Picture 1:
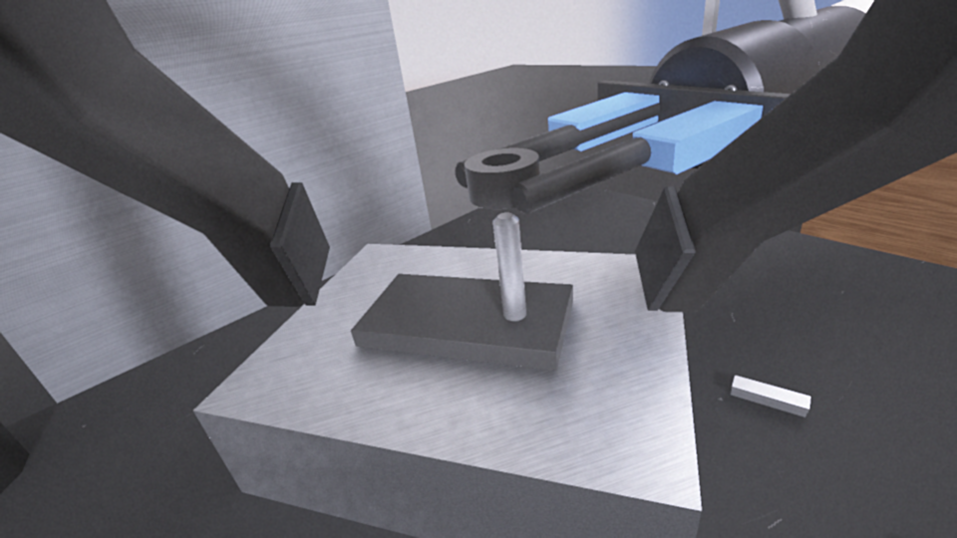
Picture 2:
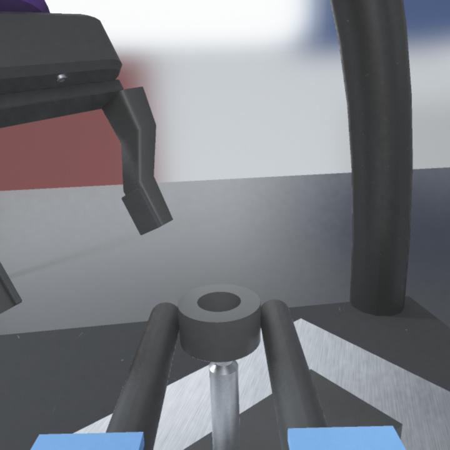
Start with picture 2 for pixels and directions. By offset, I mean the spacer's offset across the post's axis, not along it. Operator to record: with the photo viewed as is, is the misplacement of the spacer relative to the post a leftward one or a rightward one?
Leftward
